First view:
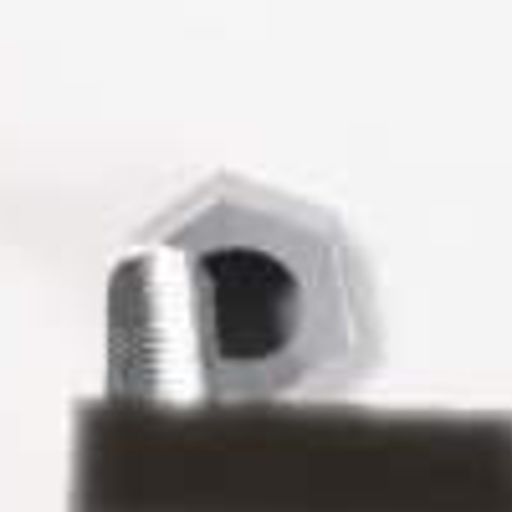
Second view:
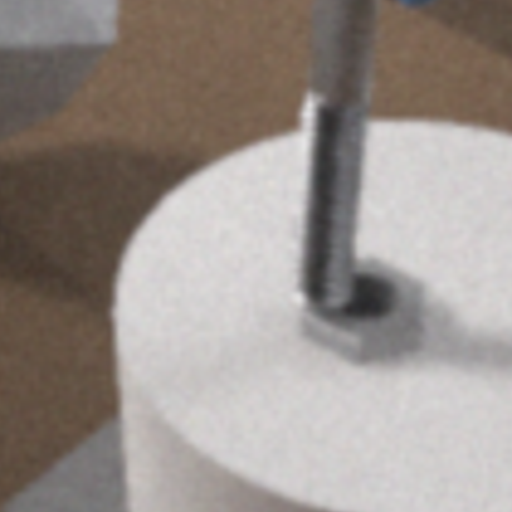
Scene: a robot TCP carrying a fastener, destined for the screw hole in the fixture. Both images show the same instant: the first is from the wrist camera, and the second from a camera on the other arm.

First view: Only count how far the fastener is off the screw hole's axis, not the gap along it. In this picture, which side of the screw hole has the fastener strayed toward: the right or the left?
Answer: It has strayed toward the left.
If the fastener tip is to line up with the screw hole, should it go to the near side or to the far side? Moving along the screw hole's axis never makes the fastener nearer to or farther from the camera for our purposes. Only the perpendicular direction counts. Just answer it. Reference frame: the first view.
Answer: far side
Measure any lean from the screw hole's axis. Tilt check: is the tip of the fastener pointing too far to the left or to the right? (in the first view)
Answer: left
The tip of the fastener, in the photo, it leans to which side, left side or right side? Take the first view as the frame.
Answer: left
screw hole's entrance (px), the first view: [239, 304]
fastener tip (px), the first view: [159, 288]
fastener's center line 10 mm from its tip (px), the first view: [161, 358]
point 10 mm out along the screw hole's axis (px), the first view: [232, 379]
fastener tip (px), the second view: [320, 292]
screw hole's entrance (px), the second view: [365, 296]
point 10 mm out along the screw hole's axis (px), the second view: [368, 236]
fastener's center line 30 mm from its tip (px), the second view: [339, 84]
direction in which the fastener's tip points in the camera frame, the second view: [-0.05, 0.80, 0.60]
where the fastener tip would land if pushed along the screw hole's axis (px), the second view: [320, 306]
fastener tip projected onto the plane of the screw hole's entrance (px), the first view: [161, 272]
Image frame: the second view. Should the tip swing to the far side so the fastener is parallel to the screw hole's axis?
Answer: yes
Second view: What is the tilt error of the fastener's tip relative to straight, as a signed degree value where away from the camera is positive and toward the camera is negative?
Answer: -6°
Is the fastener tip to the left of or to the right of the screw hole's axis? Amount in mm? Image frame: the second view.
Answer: left, 5.8 mm
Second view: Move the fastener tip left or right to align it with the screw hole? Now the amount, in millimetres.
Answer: right, 5.8 mm
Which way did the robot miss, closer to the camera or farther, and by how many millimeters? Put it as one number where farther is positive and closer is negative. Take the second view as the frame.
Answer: -2.4 mm
